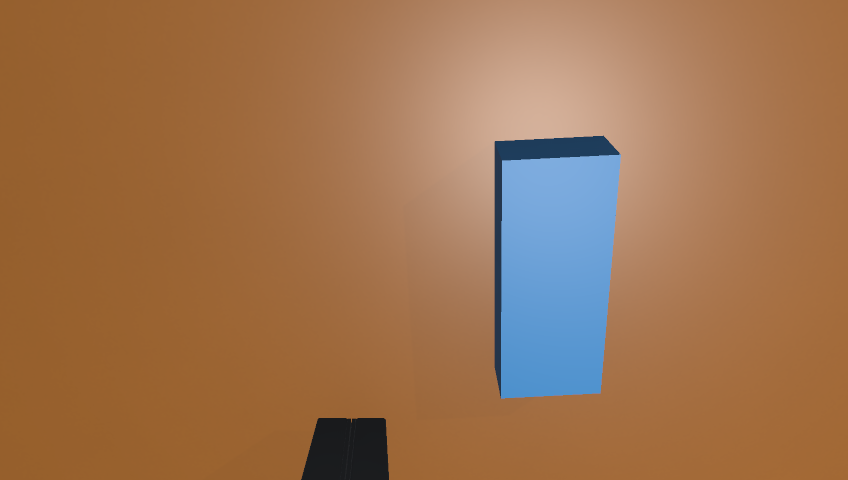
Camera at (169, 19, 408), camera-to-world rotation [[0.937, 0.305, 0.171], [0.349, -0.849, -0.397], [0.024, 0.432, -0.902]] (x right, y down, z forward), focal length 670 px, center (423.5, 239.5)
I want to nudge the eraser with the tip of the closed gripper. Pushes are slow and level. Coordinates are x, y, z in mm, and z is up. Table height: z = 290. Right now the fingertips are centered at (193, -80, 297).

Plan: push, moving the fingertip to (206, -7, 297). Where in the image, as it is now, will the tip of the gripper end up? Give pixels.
(553, 155)

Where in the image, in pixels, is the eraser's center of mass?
(549, 273)

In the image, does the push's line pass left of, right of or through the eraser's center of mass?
Left of it

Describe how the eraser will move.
It slides, and turns clockwise by about 20° (seen from above).
